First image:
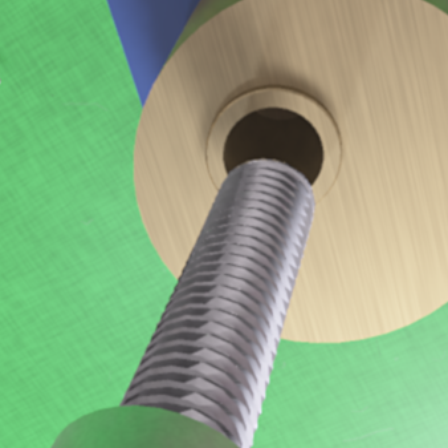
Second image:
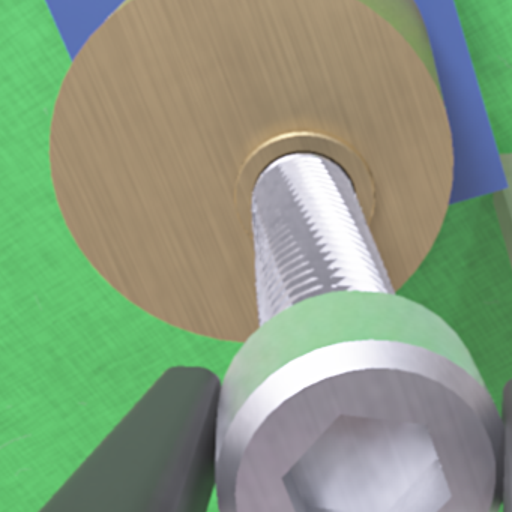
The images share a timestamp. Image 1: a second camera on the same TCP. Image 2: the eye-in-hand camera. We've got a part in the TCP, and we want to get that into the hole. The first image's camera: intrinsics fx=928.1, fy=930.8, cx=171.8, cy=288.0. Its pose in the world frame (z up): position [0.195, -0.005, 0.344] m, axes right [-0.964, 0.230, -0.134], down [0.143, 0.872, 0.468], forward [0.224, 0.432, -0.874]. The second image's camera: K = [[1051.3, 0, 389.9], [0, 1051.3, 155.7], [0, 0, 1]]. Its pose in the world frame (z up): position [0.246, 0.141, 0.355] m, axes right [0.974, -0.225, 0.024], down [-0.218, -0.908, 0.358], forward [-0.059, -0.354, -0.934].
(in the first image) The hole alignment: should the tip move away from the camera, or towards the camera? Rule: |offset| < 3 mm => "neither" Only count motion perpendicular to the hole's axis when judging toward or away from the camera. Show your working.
The first image: tip at (267, 201), hole at (273, 156)
The second image: tip at (302, 201), hole at (304, 199)
Let g be the gap along the axis, d the offset away from the first image's camera, and s the offset to the right in the first image
s ≈ -0.1 mm
In the first image it looks 9.1 mm out along the axis: 0.34 g + 0.94 d = 9.1
In the second image it looks 0.4 mm out along the axis: 0.4 g - 0.91 d + 0.08 s = 0.4
Solving: g = 12.6 mm, d = 5.1 mm
Answer: towards
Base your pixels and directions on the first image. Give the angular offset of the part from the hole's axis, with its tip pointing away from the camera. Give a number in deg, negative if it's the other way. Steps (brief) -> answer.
If it were straight, the part would be seen about 23° from end-on
It's seen about 30° from end-on
Its back end leans 30 - 23 = 7° away from the camera, so its tip points towards the camera
Answer: -7
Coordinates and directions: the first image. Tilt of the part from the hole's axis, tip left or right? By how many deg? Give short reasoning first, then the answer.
Tip at (267, 201)
50 mm back along its center line: (213, 349)
If it were straight, that would be at (253, 326)
The difference has a component of 37.9 px left
At about 6.4 px/mm, that's 37.9 / 6.4 = 5.9 mm
Its back end leans asin(5.9 / 50) = 7° that way, so its tip points right
Answer: right, 7°
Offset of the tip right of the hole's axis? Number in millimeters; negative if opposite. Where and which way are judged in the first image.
-0.1
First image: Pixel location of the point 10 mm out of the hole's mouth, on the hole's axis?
(271, 173)
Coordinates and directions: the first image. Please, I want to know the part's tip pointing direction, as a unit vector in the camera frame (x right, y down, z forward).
[0.25, -0.54, 0.80]
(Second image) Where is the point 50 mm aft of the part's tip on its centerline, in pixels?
(325, 304)
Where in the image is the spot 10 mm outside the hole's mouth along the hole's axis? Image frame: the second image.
(301, 219)
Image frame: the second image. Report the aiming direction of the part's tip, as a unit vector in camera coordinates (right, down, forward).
[-0.15, -0.26, 0.95]
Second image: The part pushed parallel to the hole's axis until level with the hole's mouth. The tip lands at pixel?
(305, 176)
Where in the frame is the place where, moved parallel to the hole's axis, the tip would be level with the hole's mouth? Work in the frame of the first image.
(270, 178)
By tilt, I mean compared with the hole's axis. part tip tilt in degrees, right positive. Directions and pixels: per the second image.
-6
